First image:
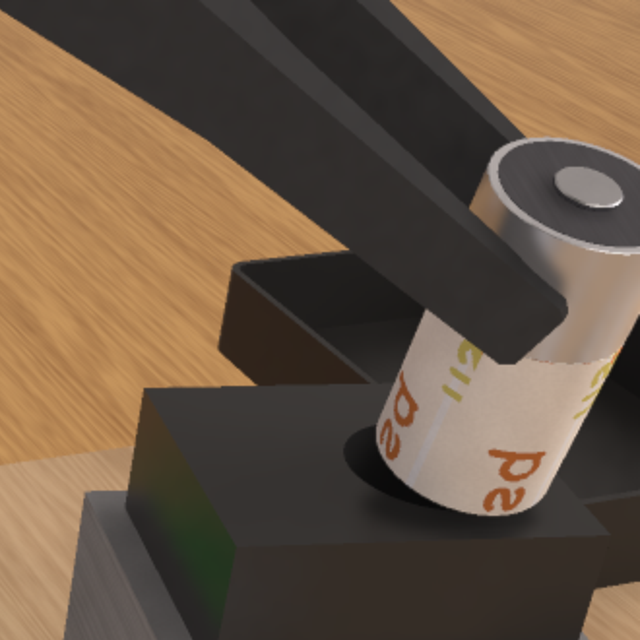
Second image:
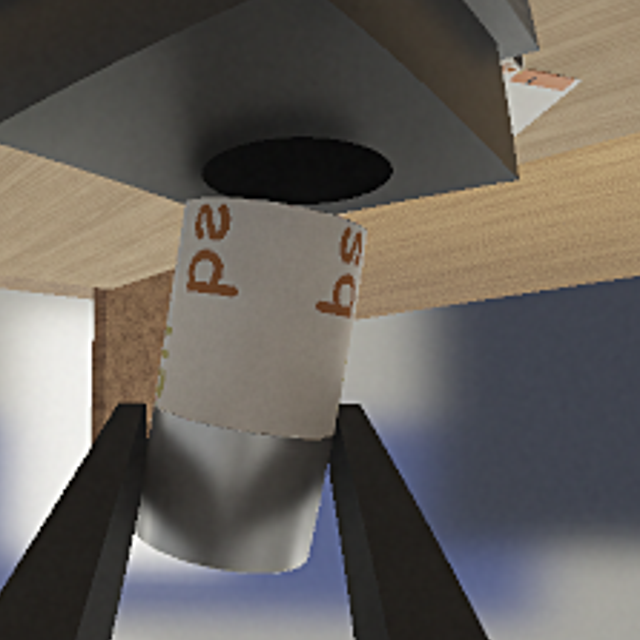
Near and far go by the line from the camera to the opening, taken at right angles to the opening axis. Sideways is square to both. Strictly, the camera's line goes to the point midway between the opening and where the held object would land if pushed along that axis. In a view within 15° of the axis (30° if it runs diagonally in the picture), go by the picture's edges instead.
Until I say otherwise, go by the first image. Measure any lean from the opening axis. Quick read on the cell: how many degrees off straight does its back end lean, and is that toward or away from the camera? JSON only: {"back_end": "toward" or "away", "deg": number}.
{"back_end": "toward", "deg": 11}
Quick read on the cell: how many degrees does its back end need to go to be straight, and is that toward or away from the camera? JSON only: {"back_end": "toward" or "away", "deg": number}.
{"back_end": "away", "deg": 11}
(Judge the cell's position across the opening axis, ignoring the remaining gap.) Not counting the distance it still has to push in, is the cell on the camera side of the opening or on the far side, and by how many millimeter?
On the camera side, 4.4 mm.
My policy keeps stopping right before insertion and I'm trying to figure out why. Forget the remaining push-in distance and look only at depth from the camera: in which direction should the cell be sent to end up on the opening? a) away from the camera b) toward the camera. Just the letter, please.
a
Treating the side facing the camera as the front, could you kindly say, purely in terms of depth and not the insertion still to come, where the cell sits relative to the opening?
In front of it
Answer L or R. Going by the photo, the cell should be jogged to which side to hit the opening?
L
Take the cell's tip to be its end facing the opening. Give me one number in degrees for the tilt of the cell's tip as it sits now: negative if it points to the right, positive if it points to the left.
+8°
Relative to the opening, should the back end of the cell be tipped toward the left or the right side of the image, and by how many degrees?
Toward the left side, 8 degrees
